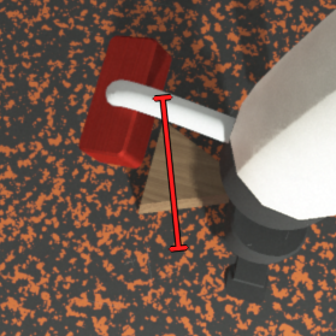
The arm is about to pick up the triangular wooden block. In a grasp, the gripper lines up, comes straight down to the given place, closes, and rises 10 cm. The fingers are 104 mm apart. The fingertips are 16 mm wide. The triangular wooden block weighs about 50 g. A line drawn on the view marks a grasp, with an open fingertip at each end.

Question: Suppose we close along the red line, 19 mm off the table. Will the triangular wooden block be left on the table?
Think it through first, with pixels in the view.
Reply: Open fingertips: [162, 97] and [178, 248]
Way in: clear.
The fingers overlap it by 21 mm from their tips.
Width at the pads: 54 mm
Once gripped, the pads press on it head-on.
Weight: about 50 g
Center of mass: [184, 177], 13 mm horizontally from the middle of where it's gripped
The pads can hold that.
Answer: No.
